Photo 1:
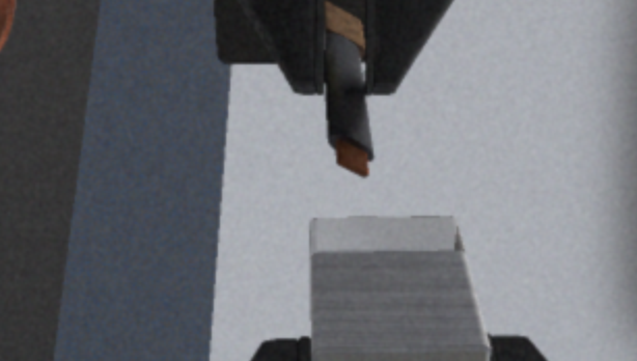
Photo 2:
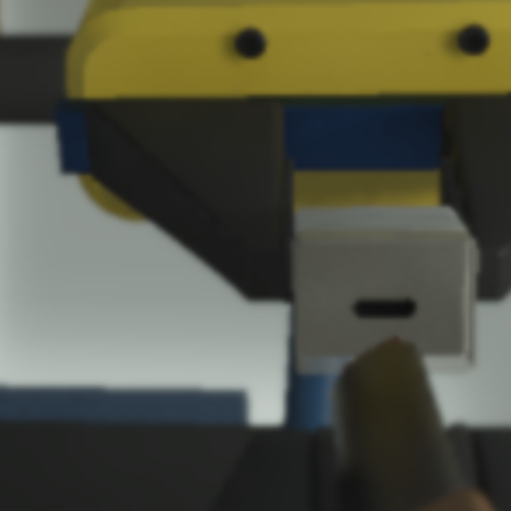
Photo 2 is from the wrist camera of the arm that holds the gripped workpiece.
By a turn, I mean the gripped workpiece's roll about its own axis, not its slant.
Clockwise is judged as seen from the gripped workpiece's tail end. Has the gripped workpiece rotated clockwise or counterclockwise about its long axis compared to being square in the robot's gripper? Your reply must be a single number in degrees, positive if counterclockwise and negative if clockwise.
+31

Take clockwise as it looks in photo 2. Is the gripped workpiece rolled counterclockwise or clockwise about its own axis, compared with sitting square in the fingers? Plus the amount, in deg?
counterclockwise, 31°
